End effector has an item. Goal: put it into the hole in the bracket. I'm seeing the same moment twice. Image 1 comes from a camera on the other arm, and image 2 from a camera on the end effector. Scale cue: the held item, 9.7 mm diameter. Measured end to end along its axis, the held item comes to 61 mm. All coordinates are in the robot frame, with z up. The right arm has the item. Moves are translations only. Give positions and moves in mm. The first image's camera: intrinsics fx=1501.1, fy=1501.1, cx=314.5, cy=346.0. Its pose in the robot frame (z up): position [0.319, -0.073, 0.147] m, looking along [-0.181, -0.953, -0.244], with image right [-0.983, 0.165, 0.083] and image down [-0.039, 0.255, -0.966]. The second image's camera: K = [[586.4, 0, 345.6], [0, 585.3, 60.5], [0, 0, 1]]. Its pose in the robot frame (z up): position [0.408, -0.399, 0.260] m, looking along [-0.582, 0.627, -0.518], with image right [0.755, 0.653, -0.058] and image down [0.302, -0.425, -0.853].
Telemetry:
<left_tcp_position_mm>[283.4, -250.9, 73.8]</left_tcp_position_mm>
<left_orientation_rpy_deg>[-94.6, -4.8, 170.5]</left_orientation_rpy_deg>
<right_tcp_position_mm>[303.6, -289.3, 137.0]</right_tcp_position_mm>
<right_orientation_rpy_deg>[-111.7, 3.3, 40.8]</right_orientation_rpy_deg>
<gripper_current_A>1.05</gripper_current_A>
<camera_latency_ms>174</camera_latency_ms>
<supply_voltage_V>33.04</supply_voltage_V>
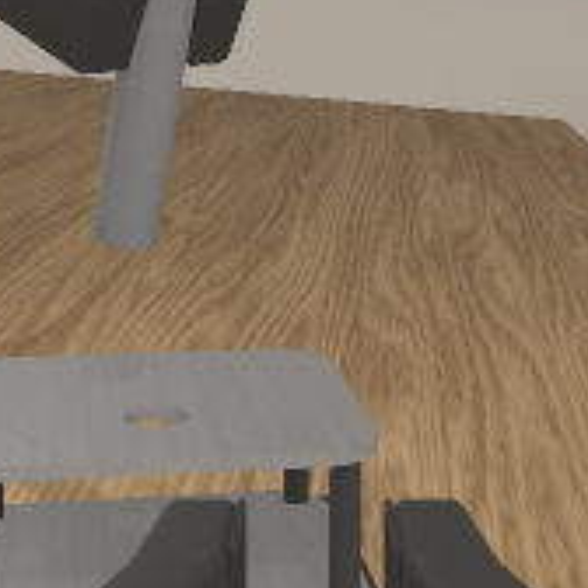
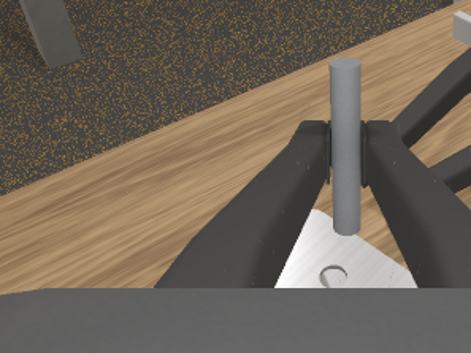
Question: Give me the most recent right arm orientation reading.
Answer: [-111.7, 3.3, 40.8]
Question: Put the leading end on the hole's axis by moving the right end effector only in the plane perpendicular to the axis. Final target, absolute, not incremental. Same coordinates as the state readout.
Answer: [299.2, -292.1, 137.3]
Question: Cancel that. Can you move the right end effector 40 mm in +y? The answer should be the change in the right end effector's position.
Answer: [0.0, 40.0, 0.0]
